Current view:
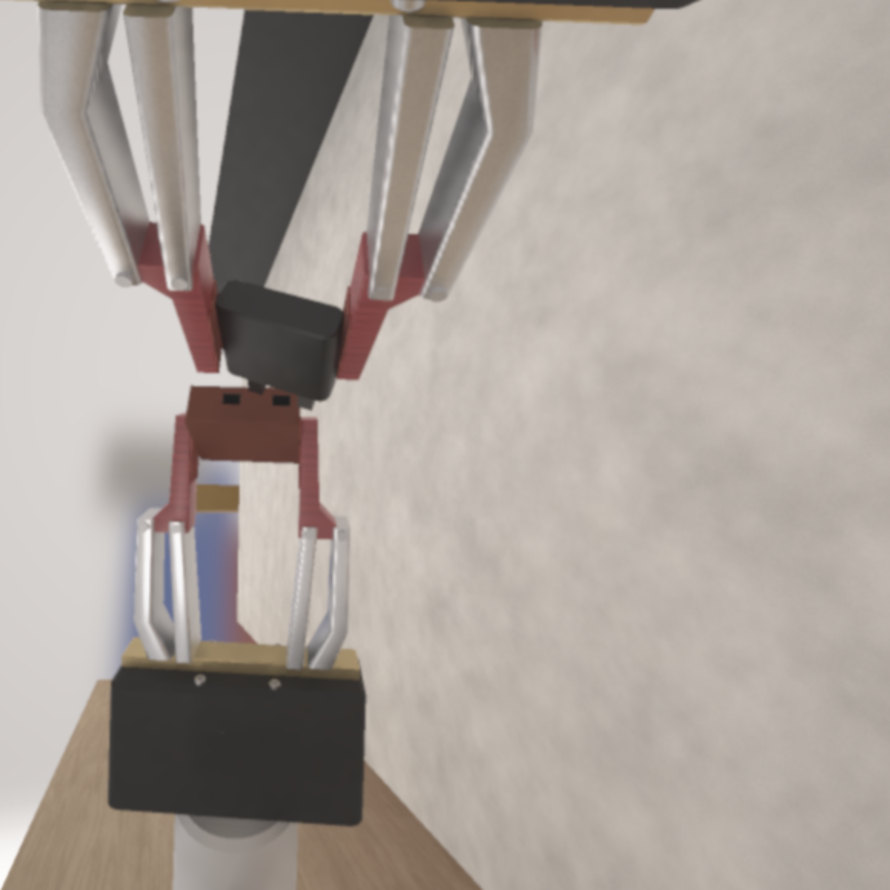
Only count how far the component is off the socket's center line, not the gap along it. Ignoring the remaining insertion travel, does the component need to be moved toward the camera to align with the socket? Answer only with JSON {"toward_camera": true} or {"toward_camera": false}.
{"toward_camera": false}

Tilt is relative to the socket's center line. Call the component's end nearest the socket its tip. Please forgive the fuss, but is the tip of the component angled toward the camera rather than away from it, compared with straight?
Yes

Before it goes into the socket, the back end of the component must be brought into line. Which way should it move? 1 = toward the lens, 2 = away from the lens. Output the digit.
1

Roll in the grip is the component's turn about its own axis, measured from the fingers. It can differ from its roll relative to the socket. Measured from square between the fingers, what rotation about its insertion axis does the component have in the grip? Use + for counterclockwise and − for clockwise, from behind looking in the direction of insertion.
-19°

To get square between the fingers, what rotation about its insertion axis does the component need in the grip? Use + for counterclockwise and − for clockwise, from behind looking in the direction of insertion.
19°

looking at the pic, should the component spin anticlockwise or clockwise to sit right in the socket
anticlockwise

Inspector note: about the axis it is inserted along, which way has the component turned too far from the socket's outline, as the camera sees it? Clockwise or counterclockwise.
clockwise

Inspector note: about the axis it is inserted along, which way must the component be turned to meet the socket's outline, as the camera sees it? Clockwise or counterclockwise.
counterclockwise

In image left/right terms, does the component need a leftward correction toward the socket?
Yes

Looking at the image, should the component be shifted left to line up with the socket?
Yes
